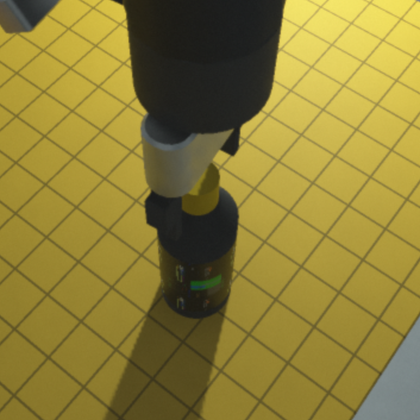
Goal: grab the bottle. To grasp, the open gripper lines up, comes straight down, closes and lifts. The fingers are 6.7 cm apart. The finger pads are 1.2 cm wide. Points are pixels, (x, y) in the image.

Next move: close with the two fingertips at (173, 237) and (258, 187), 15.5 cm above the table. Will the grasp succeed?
No.
